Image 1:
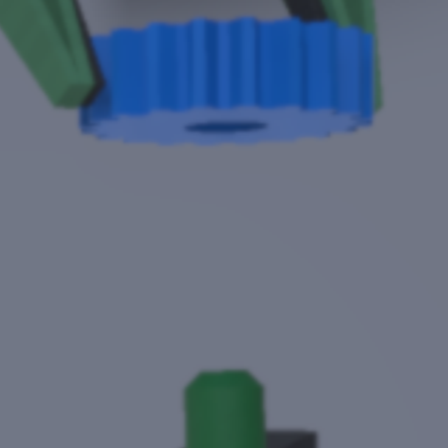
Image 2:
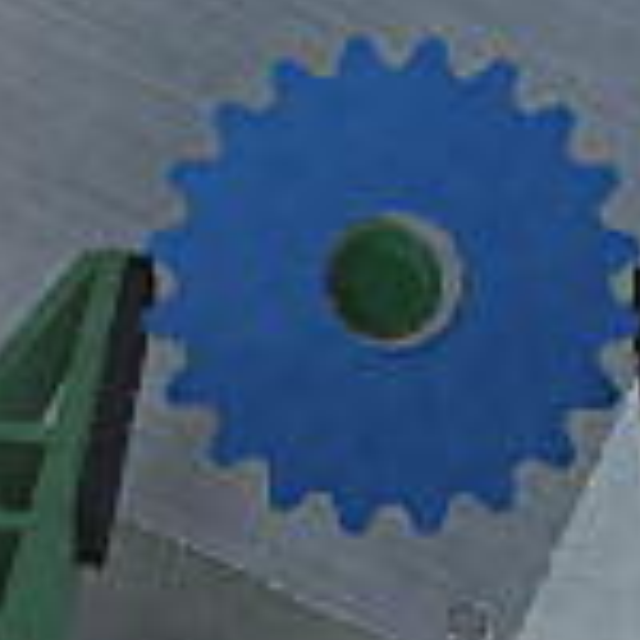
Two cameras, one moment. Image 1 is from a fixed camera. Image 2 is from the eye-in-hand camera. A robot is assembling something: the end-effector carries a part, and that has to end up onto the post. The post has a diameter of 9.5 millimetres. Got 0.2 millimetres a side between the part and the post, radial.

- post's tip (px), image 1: [223, 370]
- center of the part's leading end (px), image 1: [225, 127]
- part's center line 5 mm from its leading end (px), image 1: [225, 83]
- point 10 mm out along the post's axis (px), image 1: [220, 284]
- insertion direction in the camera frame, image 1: [0.04, 1.00, 0.06]
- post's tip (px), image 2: [387, 285]
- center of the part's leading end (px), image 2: [393, 278]
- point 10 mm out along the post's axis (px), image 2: [389, 291]
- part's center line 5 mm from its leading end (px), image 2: [393, 281]
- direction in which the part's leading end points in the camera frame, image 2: [-0.02, 0.06, 1.00]
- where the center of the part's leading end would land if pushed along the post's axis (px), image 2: [386, 263]
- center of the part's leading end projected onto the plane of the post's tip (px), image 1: [233, 370]
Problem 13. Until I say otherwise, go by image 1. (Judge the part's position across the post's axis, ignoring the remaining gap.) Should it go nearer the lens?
No
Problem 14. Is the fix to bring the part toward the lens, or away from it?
Away from the lens, 1.5 mm.
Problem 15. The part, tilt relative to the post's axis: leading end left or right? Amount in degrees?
left, 1°
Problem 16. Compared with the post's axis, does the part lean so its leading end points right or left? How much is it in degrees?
left, 1°
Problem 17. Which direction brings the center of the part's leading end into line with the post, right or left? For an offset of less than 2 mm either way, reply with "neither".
neither
